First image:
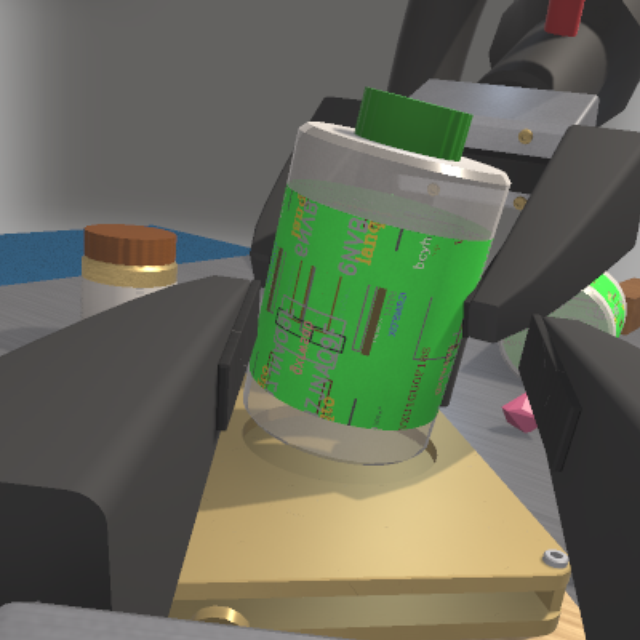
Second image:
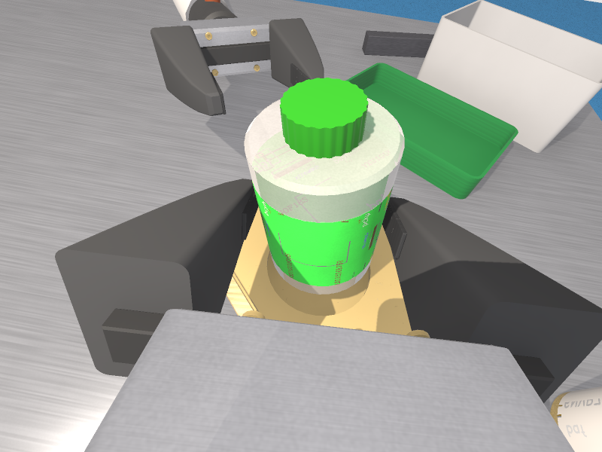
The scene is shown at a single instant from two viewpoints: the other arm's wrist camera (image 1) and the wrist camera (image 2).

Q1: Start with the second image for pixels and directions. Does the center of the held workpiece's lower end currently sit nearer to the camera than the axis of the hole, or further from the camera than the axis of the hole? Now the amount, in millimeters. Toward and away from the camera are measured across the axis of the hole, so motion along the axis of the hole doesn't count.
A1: Further, 6 mm

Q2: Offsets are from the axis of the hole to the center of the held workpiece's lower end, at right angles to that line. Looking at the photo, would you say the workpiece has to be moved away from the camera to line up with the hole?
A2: No

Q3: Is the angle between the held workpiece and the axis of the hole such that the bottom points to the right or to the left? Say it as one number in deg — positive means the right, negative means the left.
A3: 7

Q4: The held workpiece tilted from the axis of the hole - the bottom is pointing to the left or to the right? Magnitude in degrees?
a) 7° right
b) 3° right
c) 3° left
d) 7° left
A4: a

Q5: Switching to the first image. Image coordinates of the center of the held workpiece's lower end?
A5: (335, 419)

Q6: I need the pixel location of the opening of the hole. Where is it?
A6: (340, 439)

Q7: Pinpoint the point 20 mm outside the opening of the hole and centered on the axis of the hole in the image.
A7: (347, 380)

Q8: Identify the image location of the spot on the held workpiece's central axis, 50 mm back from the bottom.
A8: (376, 265)

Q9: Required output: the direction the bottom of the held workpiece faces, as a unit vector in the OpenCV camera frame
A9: [-0.23, 0.90, 0.38]

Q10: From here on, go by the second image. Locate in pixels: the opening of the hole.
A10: (319, 264)

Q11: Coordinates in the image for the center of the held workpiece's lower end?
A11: (321, 248)

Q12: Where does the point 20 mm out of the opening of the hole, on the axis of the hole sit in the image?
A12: (323, 247)

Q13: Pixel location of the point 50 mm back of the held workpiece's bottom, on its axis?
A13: (322, 191)

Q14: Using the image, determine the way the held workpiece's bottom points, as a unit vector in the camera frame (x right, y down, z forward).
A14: [0.05, 0.58, 0.81]

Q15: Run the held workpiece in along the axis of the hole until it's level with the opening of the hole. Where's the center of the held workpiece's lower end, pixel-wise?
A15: (319, 255)

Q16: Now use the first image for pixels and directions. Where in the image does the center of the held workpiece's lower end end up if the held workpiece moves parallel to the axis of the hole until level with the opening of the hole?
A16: (332, 445)

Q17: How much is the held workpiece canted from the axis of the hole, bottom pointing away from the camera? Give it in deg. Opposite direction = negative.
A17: 3

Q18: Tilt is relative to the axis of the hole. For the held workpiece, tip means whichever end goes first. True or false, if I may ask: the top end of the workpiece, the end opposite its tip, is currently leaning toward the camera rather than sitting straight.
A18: True

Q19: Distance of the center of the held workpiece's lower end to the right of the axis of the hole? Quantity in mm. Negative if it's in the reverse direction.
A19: -2

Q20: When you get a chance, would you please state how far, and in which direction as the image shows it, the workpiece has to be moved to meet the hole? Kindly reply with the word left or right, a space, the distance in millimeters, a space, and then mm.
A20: right 2 mm
